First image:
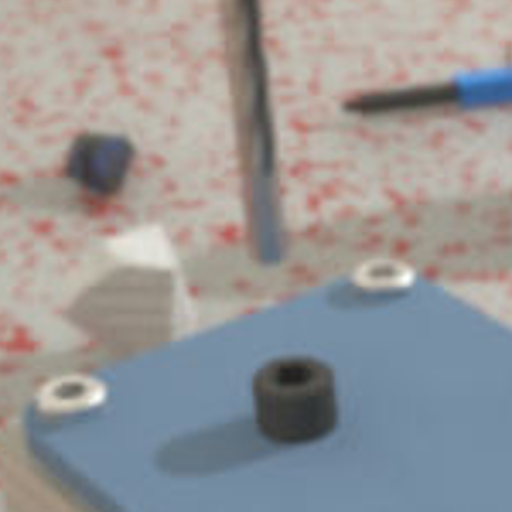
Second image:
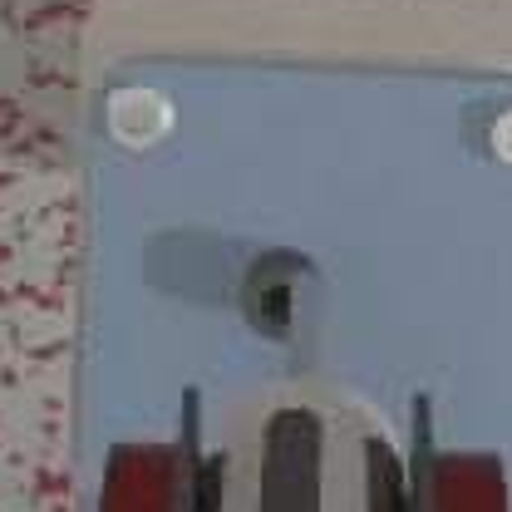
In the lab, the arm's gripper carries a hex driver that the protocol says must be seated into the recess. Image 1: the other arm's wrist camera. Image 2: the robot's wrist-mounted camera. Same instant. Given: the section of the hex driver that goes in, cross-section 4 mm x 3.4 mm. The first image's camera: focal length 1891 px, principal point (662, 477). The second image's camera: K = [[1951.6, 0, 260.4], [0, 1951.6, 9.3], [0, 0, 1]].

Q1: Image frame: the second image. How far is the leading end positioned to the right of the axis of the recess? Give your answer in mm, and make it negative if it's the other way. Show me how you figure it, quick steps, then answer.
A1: Leading end at (308, 288), recess at (282, 305)
Gap along the axis ≈ 10.1 mm
Pushed straight in, it lands at (309, 250)
Its miss has a component of 24.8 px to the right
Scale that way ≈ 9.8 px/mm
Offset = 24.8 / 9.8 = 2.5 mm
Final answer: +2.5

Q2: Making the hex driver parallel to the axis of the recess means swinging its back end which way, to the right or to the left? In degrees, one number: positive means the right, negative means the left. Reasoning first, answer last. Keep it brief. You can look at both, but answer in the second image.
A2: Leading end at (308, 288)
30 mm back along its center line: (305, 428)
If it were straight, that would be at (306, 426)
The difference has a component of 1.2 px to the left
At about 12.23 px/mm, that's 1.2 / 12.23 = 0.1 mm
Its back end leans asin(0.1 / 30) = 0° that way
Final answer: 0

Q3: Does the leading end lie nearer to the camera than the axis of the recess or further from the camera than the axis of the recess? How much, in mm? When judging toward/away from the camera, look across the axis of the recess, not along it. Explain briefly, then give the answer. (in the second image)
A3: The second image: leading end at (308, 288), recess at (282, 305)
The first image: leading end at (269, 258), recess at (292, 375)
Let g be the gap along the axis, d the offset away from the second image's camera, and s the offset to the right in the second image
s ≈ 2.5 mm
In the second image it looks -1.8 mm out along the axis: 0.38 g + 0.92 d - 0.02 s = -1.8
In the first image it looks 12.0 mm out along the axis: 0.86 g - 0.43 d + 0.27 s = 12.0
Solving: g = 10.1 mm, d = -6.1 mm
Final answer: Nearer, 6.1 mm

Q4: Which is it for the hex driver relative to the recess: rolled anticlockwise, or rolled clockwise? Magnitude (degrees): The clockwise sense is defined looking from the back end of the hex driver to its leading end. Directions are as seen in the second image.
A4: Can't tell exactly from this view: probably between 6° clockwise and 24° anticlockwise. A closer look or another angle would help.
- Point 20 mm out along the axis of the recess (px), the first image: (272, 195)
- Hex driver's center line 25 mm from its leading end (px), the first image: (242, 21)
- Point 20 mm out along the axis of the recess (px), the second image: (278, 388)
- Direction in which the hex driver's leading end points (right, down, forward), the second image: [0.03, -0.24, 0.97]
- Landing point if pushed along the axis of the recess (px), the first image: (279, 344)

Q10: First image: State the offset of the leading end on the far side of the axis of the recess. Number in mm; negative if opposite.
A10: +6.5

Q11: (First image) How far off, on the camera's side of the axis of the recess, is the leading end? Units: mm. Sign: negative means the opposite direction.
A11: -6.5
